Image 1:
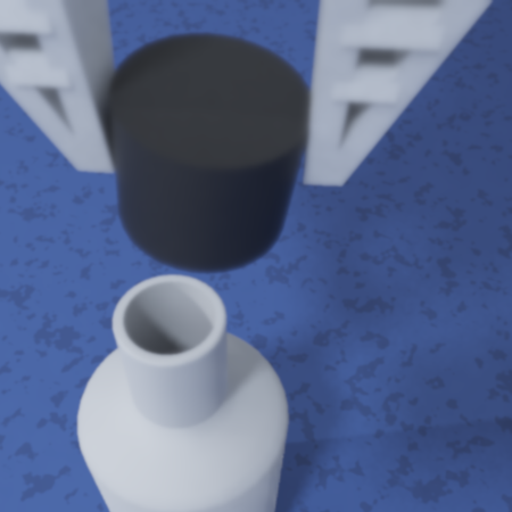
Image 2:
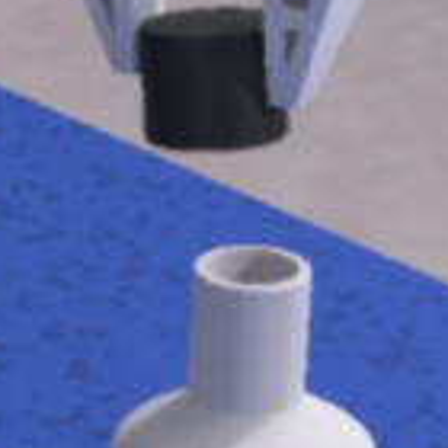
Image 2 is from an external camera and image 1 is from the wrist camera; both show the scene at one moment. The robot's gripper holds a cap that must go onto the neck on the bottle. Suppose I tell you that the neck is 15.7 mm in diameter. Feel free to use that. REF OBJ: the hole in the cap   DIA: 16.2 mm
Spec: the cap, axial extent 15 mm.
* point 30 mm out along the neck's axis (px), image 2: (263, 53)
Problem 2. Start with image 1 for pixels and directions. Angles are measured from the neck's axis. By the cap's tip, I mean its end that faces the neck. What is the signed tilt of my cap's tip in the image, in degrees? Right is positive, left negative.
-6°
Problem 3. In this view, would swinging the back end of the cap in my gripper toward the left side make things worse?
No
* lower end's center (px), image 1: (202, 207)
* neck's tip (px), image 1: (169, 316)
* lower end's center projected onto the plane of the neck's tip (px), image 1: (208, 305)
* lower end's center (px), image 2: (216, 135)
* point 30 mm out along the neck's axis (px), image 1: (142, 132)
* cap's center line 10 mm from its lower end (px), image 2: (213, 61)
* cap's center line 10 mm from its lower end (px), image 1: (208, 139)
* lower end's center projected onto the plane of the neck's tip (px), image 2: (210, 264)
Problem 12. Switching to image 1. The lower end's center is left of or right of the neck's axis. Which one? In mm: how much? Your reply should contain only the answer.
5.5 mm right
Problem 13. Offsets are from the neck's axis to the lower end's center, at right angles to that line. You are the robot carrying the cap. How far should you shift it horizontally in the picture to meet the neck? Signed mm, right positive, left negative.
-5.5 mm
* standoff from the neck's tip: 18.3 mm
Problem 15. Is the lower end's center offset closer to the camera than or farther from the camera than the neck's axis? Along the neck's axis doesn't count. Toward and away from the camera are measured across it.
farther
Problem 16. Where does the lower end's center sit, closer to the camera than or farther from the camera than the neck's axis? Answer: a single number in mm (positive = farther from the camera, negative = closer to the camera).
1.2
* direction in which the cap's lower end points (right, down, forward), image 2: [0.06, 0.94, 0.34]
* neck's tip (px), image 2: (252, 266)
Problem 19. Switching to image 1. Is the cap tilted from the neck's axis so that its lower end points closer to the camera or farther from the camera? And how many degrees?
5° farther
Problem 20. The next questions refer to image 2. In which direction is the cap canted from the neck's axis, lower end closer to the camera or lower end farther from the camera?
closer
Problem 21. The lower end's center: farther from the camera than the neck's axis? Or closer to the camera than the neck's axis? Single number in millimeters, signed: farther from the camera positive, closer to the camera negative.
0.3
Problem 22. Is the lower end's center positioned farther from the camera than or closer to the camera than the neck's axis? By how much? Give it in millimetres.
0.3 mm farther
